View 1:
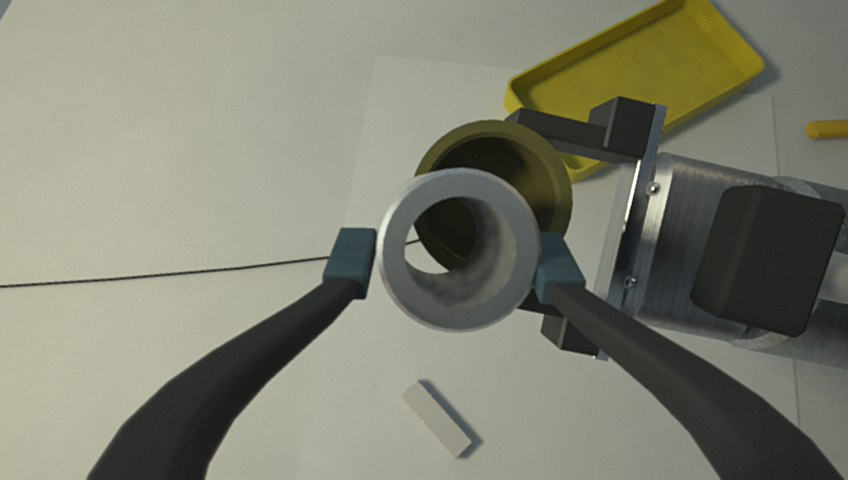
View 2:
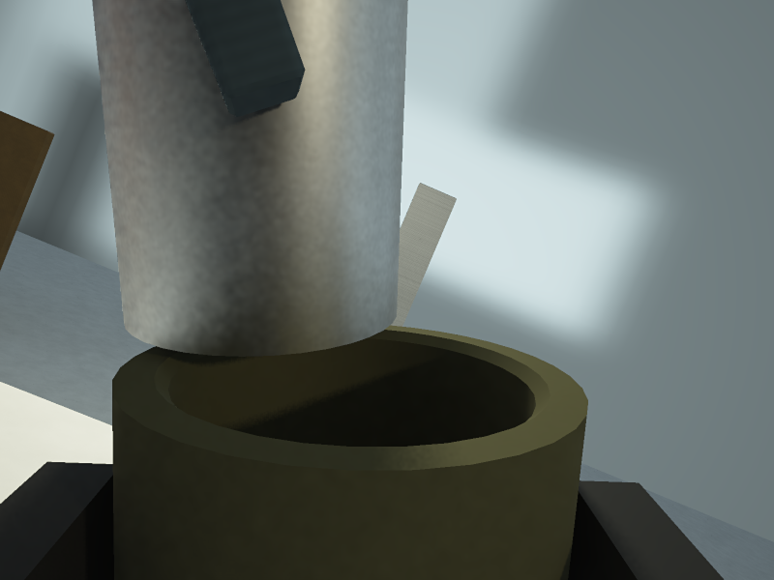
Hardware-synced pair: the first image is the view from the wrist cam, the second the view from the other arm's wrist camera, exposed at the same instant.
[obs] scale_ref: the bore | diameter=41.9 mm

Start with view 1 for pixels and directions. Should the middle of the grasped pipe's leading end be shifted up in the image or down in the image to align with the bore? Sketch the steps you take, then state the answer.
Leading end at [436, 233], bore at [491, 201]
Gap along the axis ≈ 3.7 mm
Pushed straight in, it lands at [436, 233]
Its miss has a component of 31.3 px down in the image
Scale that way ≈ 3.12 px/mm
Offset = 31.3 / 3.12 = 10.0 mm
So: up
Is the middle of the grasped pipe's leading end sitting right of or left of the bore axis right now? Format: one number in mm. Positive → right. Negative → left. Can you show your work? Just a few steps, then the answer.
Leading end at [436, 233], bore at [491, 201]
Gap along the axis ≈ 3.7 mm
Pushed straight in, it lands at [436, 233]
Its miss has a component of 54.8 px left
Scale that way ≈ 3.11 px/mm
Offset = 54.8 / 3.11 = 17.6 mm
So: -17.6
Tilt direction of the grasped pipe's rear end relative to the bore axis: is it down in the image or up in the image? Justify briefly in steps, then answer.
Leading end at [436, 233]
30 mm back along its center line: [450, 244]
If it were straight, that would be at [438, 238]
The difference has a component of 6.6 px down in the image
At about 3.9 px/mm, that's 6.6 / 3.9 = 1.7 mm
Its rear end leans asin(1.7 / 30) = 3° that way, so its leading end points up in the image
So: down
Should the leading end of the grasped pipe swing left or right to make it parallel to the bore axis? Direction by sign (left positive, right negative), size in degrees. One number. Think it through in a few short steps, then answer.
Leading end at [436, 233]
30 mm back along its center line: [450, 244]
If it were straight, that would be at [438, 238]
The difference has a component of 12.0 px right
At about 3.91 px/mm, that's 12.0 / 3.91 = 3.1 mm
Its rear end leans asin(3.1 / 30) = 6° that way, so its leading end points left
So: -6
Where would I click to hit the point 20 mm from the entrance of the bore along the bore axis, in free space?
[500, 200]
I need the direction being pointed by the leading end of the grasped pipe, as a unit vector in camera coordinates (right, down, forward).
[-0.10, -0.11, 0.99]
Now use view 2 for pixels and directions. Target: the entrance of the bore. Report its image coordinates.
[356, 366]
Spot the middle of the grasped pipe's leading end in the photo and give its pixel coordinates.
[267, 308]
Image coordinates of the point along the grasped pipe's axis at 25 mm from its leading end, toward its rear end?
[263, 130]
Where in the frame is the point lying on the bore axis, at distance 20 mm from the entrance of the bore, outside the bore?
[365, 198]
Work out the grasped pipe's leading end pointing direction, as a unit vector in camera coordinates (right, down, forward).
[-0.03, 0.97, 0.25]
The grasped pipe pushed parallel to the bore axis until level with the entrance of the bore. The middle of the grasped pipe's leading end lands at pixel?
[267, 333]
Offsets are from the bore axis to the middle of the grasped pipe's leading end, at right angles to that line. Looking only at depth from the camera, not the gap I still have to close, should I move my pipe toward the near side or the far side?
Toward the near side.
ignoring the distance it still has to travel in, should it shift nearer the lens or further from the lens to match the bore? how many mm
nearer the lens, 16.4 mm
